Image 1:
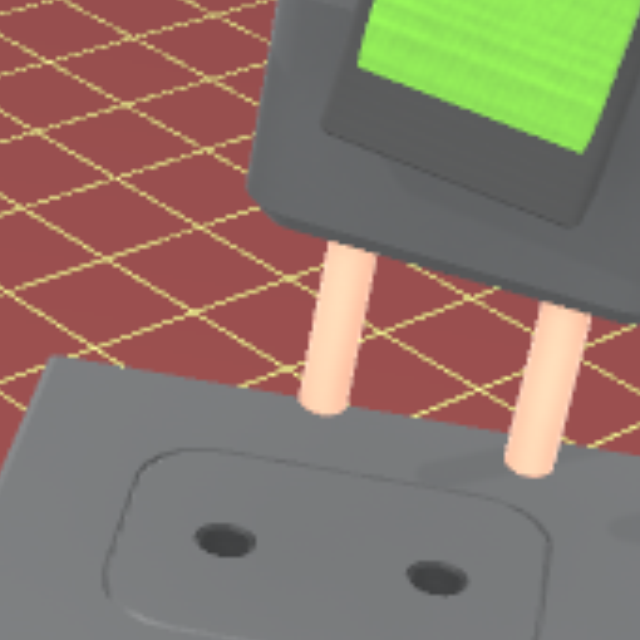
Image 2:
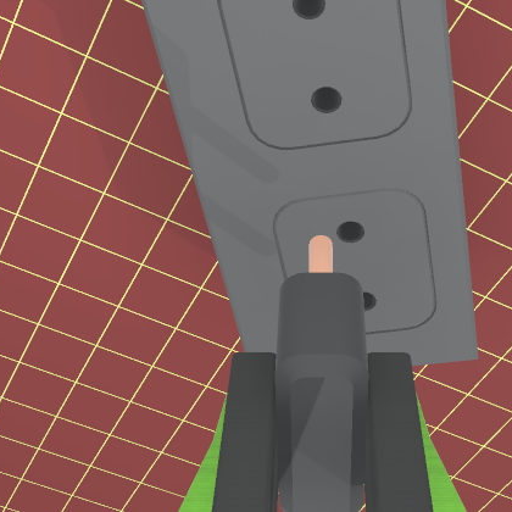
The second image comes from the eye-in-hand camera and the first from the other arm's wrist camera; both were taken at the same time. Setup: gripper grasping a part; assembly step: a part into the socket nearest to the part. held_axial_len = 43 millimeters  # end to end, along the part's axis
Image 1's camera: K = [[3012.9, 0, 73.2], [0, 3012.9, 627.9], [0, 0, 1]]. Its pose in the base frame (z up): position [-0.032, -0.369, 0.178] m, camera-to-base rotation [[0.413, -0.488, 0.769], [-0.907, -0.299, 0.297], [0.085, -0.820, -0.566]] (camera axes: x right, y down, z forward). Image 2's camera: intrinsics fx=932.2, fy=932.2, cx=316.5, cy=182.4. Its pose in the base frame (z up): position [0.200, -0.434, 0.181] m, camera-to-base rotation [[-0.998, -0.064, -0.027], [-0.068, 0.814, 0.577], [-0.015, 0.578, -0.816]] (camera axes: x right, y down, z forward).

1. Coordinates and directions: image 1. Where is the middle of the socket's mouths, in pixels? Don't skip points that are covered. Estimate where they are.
(330, 558)

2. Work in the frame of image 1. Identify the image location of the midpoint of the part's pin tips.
(424, 435)

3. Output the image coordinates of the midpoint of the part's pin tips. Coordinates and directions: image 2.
(320, 282)

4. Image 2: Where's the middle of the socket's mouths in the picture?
(357, 267)

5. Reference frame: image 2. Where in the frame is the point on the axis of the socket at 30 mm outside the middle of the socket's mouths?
(360, 376)

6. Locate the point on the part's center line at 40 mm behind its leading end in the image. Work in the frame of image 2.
(321, 441)

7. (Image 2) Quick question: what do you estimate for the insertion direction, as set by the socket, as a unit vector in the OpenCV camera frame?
[0.01, -0.58, 0.82]

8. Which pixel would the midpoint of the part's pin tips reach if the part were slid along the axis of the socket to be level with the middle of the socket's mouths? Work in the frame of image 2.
(321, 248)

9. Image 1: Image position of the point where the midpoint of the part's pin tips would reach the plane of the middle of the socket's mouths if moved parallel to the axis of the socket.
(406, 533)

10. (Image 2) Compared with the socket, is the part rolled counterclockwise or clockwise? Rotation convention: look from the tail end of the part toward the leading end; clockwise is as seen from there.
clockwise

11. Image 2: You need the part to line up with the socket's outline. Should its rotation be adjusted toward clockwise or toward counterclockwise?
It should be adjusted toward counterclockwise.

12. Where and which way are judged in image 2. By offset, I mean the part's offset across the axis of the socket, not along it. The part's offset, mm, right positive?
-7 mm

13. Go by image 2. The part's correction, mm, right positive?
7 mm

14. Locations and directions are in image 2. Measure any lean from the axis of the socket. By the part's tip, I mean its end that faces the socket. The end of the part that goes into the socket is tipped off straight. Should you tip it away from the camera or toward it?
toward

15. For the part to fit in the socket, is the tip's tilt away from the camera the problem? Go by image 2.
Yes

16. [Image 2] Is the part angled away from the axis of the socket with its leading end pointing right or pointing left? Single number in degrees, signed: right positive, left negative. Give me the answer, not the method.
-1

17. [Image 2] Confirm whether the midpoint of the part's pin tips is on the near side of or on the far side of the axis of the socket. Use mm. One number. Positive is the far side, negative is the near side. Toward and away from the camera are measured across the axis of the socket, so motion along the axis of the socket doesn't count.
-5

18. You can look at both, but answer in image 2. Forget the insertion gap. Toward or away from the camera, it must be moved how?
Away from the camera

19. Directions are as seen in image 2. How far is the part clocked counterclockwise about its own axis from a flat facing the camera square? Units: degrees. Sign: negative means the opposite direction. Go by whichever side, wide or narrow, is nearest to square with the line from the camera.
0
